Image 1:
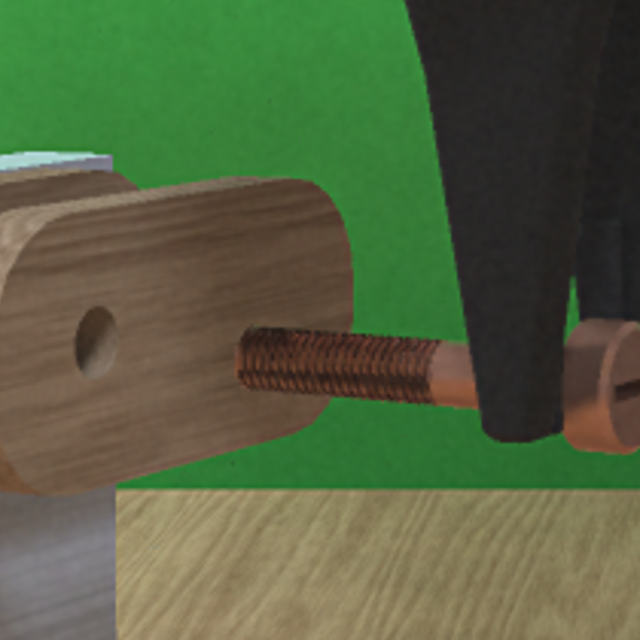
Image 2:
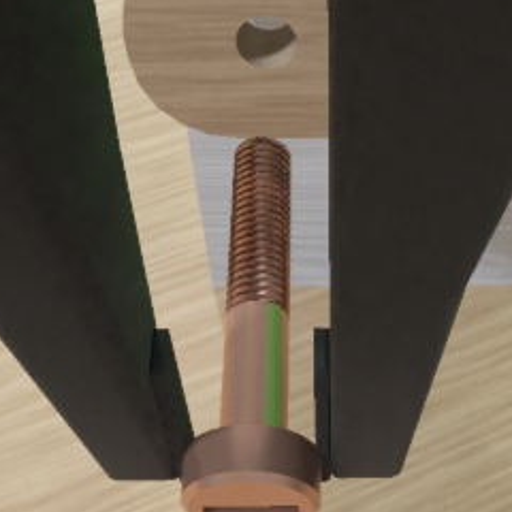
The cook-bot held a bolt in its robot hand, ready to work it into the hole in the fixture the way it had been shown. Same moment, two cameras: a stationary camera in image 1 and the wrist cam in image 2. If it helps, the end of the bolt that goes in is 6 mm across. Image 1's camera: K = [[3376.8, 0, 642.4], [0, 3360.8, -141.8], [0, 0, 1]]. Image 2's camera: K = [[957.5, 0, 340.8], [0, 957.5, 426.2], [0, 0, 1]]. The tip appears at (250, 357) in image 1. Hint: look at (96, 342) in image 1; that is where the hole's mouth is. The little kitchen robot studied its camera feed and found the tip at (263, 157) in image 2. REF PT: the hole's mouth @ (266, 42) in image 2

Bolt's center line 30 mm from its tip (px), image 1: (537, 380)
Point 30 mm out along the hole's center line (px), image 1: (368, 362)
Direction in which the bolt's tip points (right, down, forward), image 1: [-0.89, 0.00, 0.46]
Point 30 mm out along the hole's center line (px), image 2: (259, 249)
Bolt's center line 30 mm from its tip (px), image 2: (254, 407)
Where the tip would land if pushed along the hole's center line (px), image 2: (266, 45)
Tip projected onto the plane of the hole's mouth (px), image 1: (96, 346)

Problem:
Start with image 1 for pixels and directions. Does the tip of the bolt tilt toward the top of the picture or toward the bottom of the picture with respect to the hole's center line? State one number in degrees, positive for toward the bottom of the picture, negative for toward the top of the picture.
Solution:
0

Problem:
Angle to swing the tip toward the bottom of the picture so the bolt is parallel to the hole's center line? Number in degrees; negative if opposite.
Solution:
0

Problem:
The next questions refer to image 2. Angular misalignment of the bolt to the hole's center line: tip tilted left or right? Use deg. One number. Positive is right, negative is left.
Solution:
0

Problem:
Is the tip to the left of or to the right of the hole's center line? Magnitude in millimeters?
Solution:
0.0 mm
